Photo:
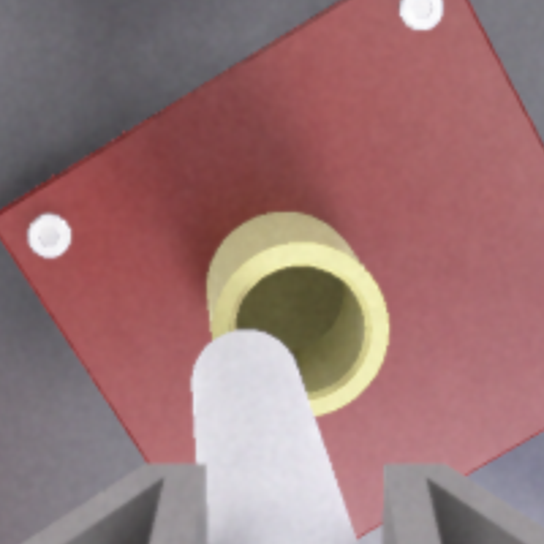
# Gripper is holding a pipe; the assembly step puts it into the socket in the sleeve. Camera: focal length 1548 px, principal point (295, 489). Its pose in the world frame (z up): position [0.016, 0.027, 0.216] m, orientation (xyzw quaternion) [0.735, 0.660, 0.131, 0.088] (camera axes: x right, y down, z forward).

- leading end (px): (245, 382)
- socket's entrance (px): (300, 331)
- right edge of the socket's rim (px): (365, 330)
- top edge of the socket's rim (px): (300, 266)
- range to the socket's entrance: 16.8 cm
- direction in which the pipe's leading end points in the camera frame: [-0.08, -0.30, 0.95]

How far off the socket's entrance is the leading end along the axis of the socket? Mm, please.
Can't tell exactly when looking along the axis: roughly 0 to 13 mm. A side view would settle it.
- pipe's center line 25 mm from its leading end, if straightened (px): (258, 446)
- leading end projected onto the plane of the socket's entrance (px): (245, 379)

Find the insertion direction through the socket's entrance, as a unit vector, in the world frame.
[0.00, 0.00, -1.00]

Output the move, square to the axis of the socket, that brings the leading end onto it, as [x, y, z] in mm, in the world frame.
[-4.6, 6.5, 0.0]

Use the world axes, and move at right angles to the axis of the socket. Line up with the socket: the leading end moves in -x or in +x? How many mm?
4.6 mm -x

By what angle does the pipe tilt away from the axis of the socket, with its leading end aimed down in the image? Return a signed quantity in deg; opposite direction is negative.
0

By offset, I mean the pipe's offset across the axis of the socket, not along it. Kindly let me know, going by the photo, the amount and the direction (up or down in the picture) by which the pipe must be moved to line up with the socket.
Up, 5.2 mm

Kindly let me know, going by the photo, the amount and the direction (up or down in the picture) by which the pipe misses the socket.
Down, 5.2 mm
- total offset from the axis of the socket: 8.0 mm
